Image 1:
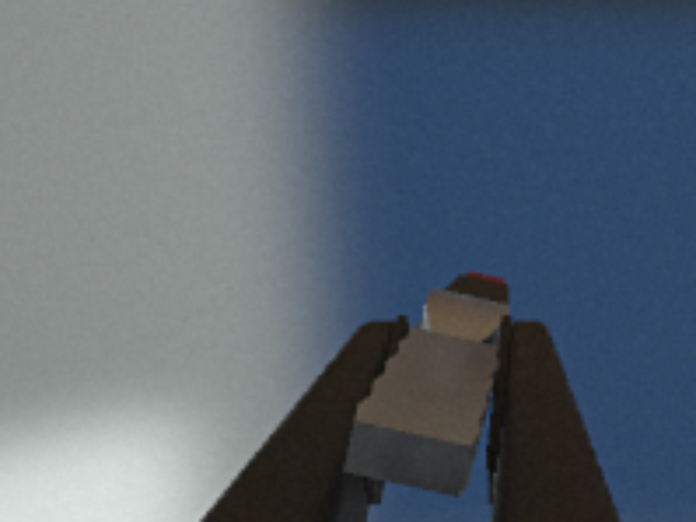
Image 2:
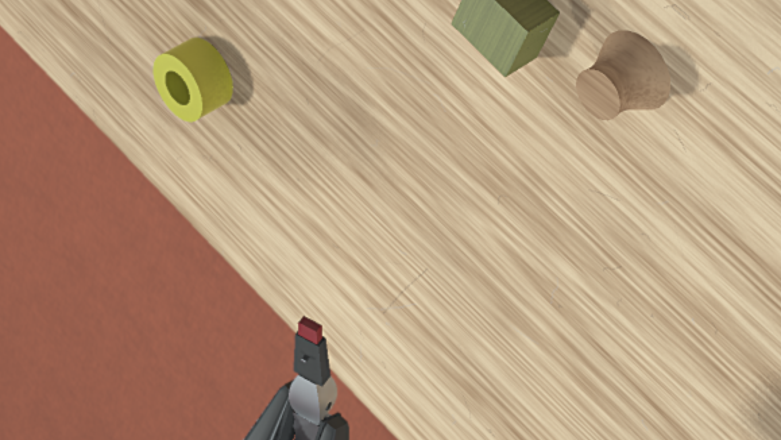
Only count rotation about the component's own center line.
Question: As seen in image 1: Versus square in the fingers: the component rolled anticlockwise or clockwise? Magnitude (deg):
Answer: 12.9 degrees clockwise
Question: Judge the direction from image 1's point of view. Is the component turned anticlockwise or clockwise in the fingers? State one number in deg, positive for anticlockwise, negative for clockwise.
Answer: -12.9
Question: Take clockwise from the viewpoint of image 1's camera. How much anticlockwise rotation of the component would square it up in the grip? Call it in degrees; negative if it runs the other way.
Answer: 12.9
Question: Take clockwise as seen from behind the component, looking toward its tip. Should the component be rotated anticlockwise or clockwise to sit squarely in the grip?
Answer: anticlockwise
